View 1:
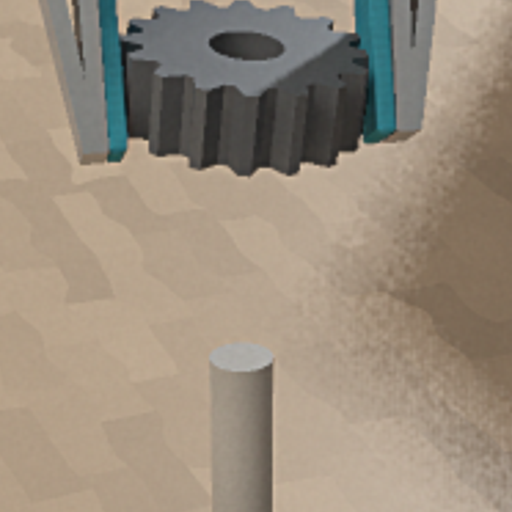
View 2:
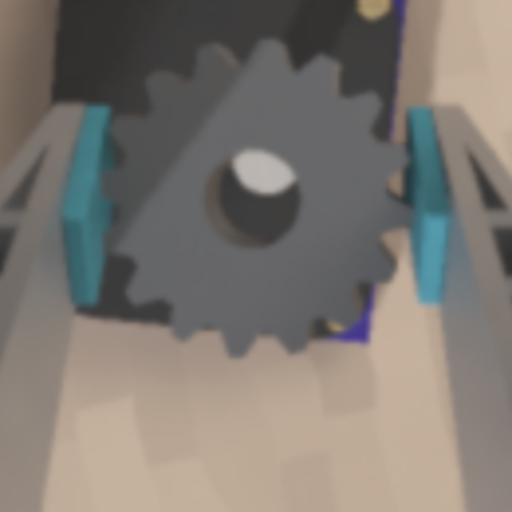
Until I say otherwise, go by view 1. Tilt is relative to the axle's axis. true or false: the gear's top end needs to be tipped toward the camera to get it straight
false
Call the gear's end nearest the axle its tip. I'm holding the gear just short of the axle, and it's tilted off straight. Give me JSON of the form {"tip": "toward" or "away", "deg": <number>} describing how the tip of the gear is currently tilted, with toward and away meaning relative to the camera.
{"tip": "away", "deg": 2.4}
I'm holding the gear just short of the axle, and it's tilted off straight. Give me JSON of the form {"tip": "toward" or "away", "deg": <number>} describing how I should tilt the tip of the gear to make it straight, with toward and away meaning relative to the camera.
{"tip": "toward", "deg": 2.4}
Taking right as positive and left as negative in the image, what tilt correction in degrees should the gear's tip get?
5.5°
